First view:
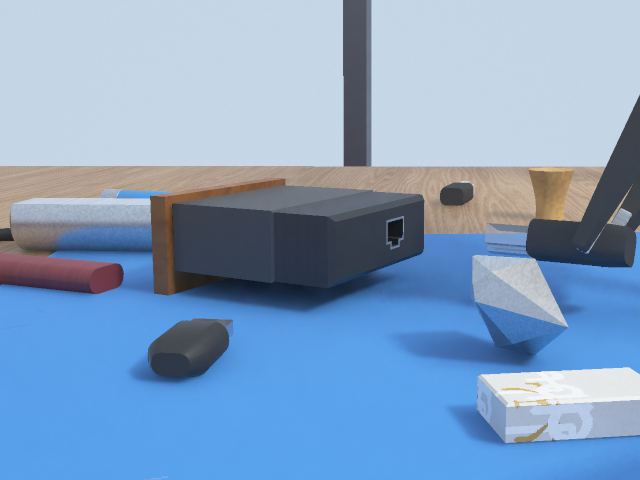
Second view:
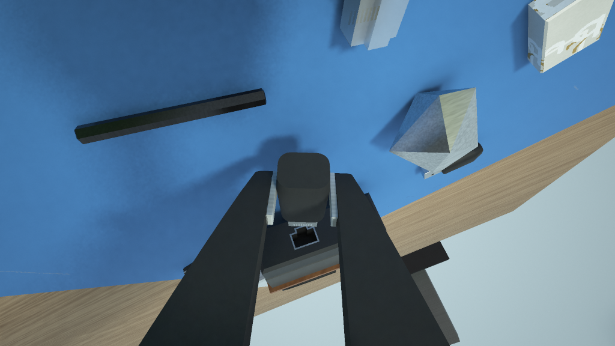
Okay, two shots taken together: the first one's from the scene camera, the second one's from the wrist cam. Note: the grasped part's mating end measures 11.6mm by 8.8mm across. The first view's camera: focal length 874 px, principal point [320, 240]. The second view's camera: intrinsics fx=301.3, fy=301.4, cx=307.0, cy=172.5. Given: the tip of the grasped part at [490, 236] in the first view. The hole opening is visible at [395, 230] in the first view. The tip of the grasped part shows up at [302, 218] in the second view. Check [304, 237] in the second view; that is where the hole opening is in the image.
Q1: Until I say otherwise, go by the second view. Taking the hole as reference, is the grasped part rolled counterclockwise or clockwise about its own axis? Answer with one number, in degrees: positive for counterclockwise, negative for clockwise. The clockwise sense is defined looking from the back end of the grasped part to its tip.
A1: -21
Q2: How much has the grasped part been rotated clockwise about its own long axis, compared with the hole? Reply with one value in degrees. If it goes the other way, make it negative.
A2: 21
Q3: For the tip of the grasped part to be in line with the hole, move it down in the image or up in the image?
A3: Up
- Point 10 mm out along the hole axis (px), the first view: [420, 232]
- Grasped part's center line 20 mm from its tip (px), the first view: [548, 240]
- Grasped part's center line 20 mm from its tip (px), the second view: [303, 202]
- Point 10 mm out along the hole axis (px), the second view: [304, 232]
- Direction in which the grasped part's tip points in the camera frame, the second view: [-0.02, 0.44, 0.90]
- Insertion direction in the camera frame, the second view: [-0.02, 0.44, 0.90]
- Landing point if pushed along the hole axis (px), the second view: [302, 239]
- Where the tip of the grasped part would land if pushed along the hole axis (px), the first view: [396, 228]
